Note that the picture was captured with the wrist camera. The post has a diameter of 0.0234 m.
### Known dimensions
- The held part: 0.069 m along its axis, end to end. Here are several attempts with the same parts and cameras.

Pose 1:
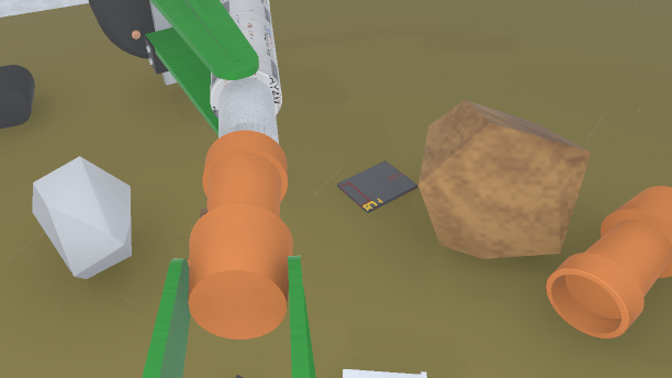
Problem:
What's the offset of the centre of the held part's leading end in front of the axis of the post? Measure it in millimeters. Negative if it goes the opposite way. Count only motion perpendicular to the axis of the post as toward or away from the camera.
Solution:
+1.9
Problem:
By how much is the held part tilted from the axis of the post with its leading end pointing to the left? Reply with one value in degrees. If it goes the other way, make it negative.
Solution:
-3
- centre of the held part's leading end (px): x=246, y=164
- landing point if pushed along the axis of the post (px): x=244, y=143
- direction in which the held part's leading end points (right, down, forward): [0.04, -0.55, 0.84]

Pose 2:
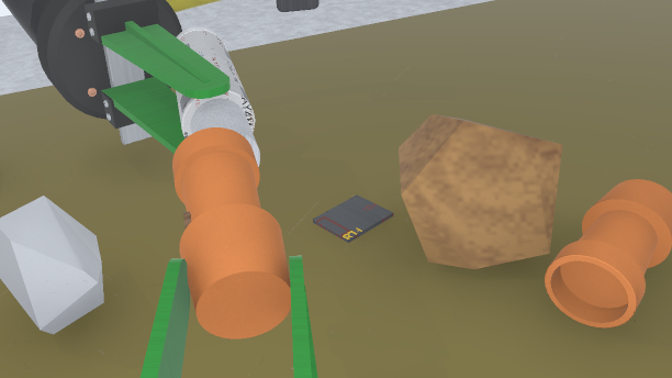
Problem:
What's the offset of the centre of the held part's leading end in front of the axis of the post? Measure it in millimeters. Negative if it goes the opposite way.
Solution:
+2.0
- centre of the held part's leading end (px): x=213, y=161
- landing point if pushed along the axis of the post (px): x=212, y=159
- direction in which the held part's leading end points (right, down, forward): [-0.16, -0.56, 0.81]

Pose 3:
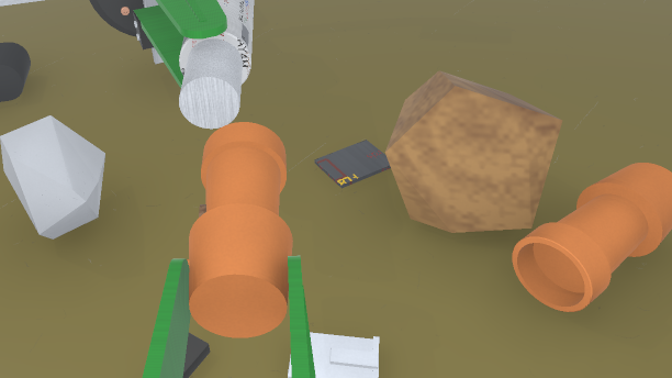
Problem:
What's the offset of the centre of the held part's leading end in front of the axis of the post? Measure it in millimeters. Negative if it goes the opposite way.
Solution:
-7.3
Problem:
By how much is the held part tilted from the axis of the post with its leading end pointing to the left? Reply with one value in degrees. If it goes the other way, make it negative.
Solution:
0
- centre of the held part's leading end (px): x=244, y=155
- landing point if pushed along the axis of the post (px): x=246, y=123
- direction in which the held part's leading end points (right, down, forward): [0.03, -0.60, 0.80]

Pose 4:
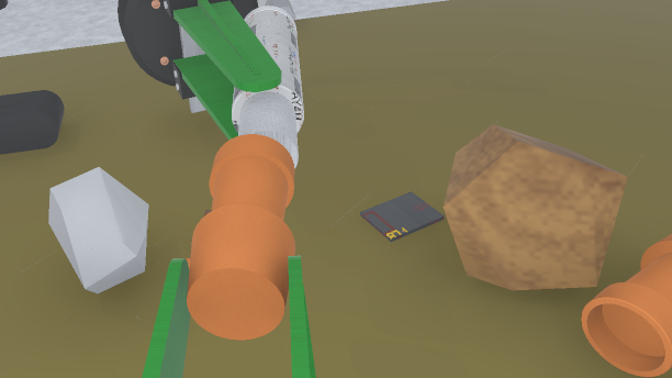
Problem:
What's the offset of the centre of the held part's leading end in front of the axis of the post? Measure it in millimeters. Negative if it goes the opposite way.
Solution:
-0.2
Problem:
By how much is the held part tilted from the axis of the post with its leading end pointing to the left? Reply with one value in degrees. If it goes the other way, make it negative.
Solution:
-3
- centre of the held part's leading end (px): x=253, y=169
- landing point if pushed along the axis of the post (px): x=254, y=157
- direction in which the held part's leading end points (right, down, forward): [0.09, -0.52, 0.85]
